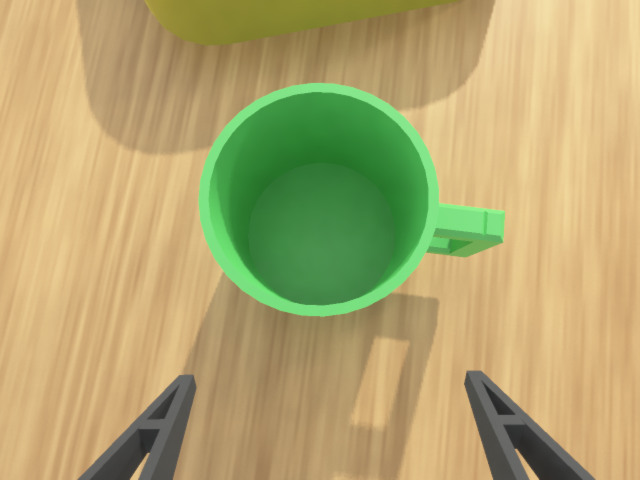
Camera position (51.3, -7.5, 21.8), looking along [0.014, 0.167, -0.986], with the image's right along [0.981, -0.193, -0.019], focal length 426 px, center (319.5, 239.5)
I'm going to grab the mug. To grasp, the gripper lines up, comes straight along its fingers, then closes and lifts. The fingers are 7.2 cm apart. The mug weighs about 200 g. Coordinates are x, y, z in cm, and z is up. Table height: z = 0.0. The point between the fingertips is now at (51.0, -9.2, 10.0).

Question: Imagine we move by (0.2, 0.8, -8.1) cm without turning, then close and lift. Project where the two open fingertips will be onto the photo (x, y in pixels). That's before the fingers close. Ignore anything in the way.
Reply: (250, 334) and (407, 331)

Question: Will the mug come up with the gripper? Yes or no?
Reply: No

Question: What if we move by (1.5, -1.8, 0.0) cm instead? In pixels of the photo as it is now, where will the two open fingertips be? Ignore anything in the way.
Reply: (260, 442) and (538, 438)

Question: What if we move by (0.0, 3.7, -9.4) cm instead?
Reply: (242, 275) and (386, 272)

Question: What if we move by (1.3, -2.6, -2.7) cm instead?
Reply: (271, 444) and (497, 441)

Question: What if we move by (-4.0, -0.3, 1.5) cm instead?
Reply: (3, 438) and (317, 435)
